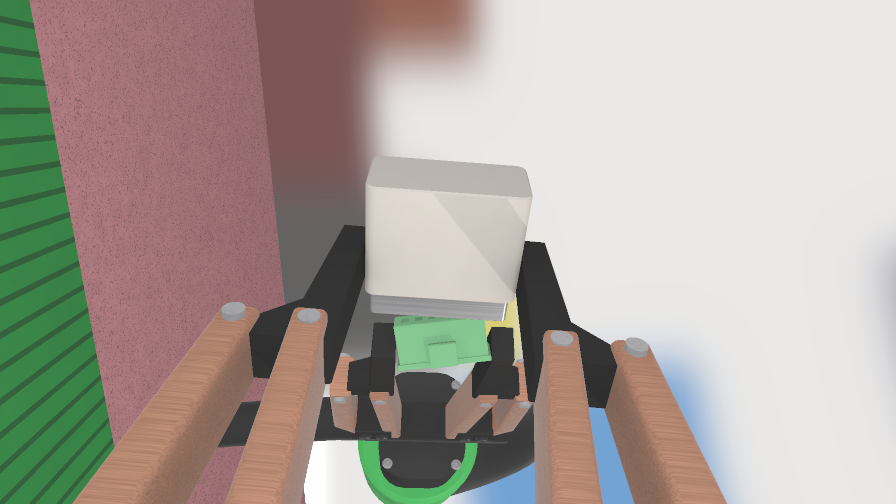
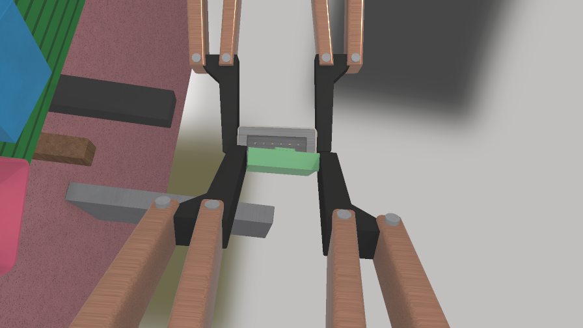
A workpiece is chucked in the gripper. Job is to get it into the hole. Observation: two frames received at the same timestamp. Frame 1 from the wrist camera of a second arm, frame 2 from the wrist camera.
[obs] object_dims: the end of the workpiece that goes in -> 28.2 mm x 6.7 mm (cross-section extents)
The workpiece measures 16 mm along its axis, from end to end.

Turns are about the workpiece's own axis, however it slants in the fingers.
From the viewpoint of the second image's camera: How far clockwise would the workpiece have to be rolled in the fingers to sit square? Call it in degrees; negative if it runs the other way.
2

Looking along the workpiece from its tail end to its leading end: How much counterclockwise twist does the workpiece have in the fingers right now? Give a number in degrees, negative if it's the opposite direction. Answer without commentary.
2

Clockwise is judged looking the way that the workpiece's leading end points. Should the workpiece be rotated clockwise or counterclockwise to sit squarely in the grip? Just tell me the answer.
Clockwise

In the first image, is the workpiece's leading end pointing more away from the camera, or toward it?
Toward

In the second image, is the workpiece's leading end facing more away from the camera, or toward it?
Away
